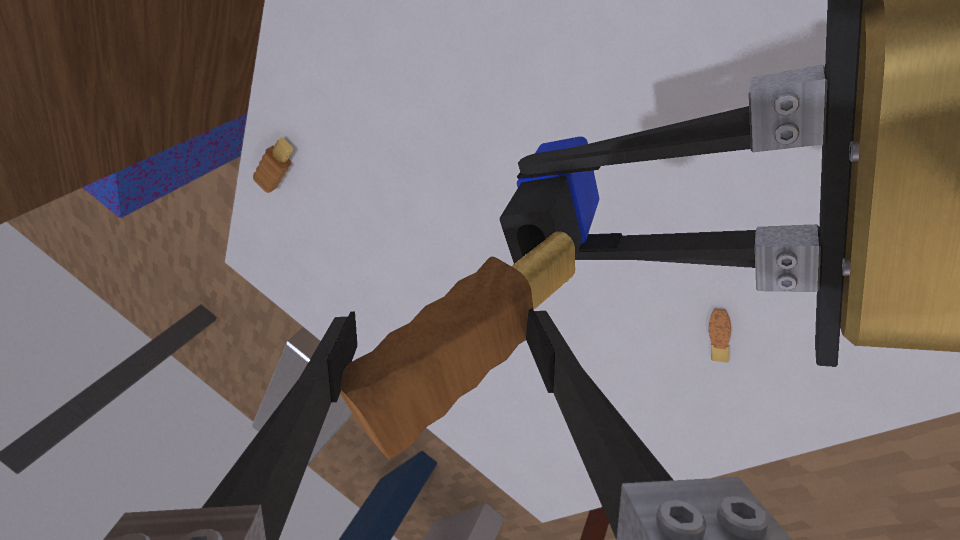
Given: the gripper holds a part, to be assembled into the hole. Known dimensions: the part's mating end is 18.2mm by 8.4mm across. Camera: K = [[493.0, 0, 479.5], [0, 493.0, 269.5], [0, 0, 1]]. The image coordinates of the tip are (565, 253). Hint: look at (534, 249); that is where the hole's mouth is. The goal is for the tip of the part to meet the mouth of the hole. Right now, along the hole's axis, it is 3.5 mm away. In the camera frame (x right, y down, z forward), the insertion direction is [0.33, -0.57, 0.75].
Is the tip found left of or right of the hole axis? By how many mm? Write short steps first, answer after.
Tip at (565, 253), hole at (534, 249)
Gap along the axis ≈ 3.5 mm
Pushed straight in, it lands at (567, 247)
Its miss has a component of 29.5 px right
Scale that way ≈ 3.12 px/mm
Offset = 29.5 / 3.12 = 9.5 mm
Answer: right, 9.5 mm
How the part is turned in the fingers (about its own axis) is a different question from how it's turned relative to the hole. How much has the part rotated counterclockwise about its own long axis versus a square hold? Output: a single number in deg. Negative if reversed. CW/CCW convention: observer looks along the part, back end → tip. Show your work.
Across its tip, its midline runs from (555, 248) to (575, 259)
Square in the fingers, that would run from (555, 246) to (574, 261)
So it's rolled about 17° counterclockwise
Answer: 17
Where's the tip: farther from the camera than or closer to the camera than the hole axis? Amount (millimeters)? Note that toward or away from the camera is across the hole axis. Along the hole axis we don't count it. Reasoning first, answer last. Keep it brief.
Tip at (565, 253), hole at (534, 249)
Gap along the axis ≈ 3.5 mm
Pushed straight in, it lands at (567, 247)
Its miss has a component of 14.2 px closer to the camera
Scale that way ≈ 2.53 px/mm
Offset = 14.2 / 2.53 = 5.6 mm
Answer: closer, 5.6 mm
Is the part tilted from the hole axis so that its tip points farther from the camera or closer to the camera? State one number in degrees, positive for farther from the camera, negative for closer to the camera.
-18
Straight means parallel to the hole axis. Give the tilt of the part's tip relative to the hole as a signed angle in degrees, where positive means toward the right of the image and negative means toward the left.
+24°
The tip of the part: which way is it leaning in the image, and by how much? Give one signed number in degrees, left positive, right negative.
-24°
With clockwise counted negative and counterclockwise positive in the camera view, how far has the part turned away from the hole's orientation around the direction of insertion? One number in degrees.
-15°
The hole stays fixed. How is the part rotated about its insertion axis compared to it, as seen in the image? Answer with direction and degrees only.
clockwise 15 degrees
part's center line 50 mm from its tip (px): (444, 352)
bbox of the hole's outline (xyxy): [516, 224, 551, 273]
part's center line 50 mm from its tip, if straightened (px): (521, 369)
